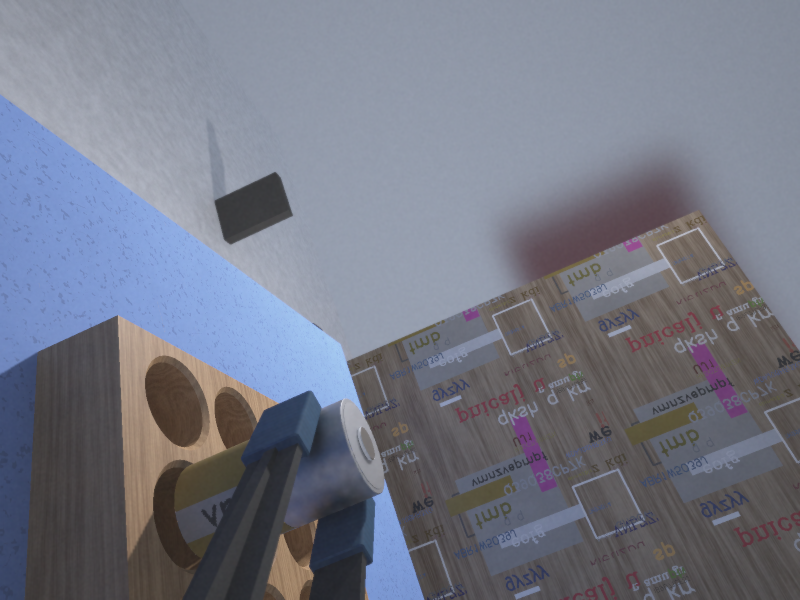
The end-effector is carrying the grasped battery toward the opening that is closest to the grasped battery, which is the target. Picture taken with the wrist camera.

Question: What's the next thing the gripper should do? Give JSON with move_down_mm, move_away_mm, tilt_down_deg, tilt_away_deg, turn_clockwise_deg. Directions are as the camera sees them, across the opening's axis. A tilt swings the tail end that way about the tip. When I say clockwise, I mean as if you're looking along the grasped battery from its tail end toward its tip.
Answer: {"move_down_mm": -0.8, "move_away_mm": -2.7, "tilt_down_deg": 0, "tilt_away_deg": 1, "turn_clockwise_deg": 0}
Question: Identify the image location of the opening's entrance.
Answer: (191, 514)
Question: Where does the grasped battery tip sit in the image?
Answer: (205, 511)
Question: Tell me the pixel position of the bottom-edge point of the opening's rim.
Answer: (205, 565)
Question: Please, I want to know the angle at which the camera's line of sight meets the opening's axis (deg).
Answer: 57°
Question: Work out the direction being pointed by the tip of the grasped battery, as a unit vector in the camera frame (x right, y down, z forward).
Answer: [-0.91, 0.41, 0.10]
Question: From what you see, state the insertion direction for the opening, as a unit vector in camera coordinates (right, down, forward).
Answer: [-0.91, 0.40, 0.09]
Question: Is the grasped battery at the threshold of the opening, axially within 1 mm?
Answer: no
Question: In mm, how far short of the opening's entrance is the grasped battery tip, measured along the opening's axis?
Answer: 3.5 mm
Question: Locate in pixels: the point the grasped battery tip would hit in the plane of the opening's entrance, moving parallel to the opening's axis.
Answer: (196, 514)
